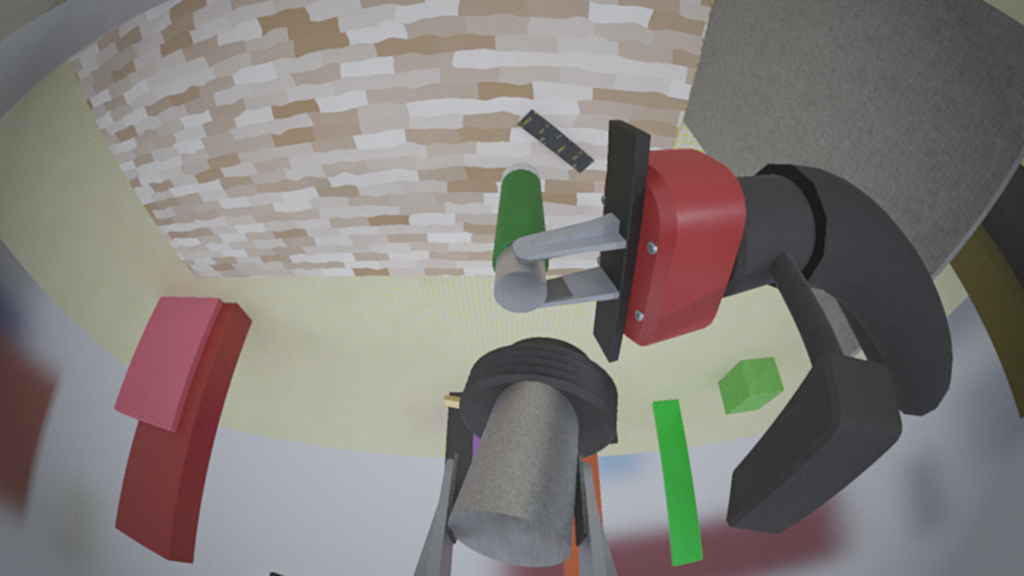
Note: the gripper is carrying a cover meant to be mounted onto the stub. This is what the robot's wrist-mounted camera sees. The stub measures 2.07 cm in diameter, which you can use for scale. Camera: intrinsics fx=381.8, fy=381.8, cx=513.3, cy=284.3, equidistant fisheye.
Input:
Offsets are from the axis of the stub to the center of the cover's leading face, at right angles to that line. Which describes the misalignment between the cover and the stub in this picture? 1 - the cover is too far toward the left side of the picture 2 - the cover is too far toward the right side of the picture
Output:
2
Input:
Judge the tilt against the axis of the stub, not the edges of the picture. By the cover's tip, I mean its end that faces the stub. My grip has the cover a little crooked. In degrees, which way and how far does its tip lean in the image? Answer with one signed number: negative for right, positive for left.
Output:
-10.6°
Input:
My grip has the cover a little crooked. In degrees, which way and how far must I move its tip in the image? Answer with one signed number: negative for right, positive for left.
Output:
10.6°
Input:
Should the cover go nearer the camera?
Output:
Yes
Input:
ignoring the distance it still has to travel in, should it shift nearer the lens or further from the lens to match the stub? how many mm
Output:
nearer the lens, 8 mm
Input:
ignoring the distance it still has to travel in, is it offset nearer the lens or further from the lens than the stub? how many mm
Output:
further from the lens, 8 mm
